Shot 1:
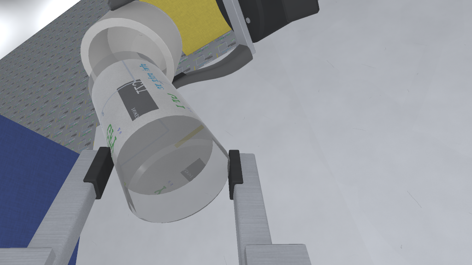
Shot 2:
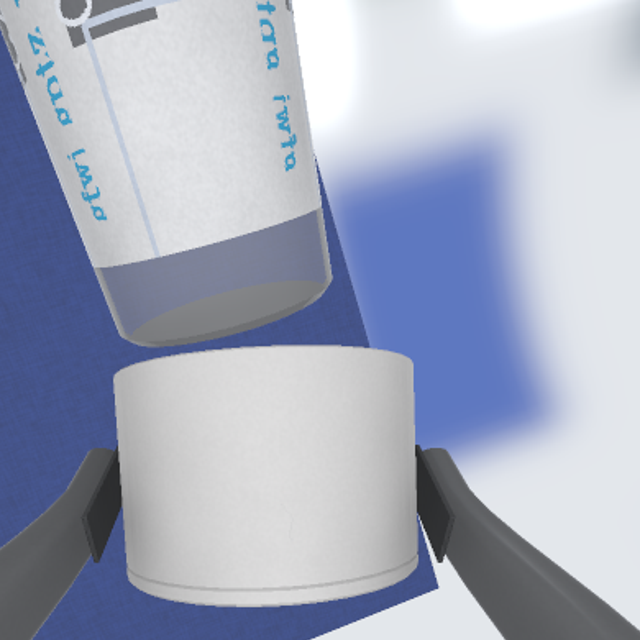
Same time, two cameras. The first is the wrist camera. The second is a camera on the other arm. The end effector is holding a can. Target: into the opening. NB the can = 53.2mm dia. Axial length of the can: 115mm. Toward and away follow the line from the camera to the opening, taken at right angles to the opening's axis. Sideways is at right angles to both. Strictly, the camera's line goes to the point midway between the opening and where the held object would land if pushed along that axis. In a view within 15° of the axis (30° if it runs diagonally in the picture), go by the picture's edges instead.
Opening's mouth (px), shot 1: (128, 64)
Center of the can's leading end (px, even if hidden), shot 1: (127, 84)
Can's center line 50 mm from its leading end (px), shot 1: (146, 118)
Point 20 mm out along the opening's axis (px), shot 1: (120, 76)
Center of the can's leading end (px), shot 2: (226, 310)
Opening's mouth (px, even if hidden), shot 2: (263, 375)
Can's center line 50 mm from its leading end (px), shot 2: (157, 49)
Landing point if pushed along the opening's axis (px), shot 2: (230, 377)
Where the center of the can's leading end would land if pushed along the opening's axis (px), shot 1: (133, 74)
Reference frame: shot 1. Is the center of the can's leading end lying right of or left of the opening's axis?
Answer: Right
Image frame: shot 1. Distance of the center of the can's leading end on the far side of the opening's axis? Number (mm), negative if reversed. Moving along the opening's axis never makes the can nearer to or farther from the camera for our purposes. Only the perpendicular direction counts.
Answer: 5.1
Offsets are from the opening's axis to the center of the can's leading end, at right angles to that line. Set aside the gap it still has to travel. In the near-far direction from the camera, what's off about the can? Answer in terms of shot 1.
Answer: It's too far from the camera.
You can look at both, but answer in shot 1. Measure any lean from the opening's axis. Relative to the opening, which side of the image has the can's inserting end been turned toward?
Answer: Left
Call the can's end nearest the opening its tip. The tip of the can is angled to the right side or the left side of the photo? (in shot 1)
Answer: It is angled to the left side.
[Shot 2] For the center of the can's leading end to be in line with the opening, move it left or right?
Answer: Right
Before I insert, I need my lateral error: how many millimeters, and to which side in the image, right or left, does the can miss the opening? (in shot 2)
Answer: 8.3 mm, left
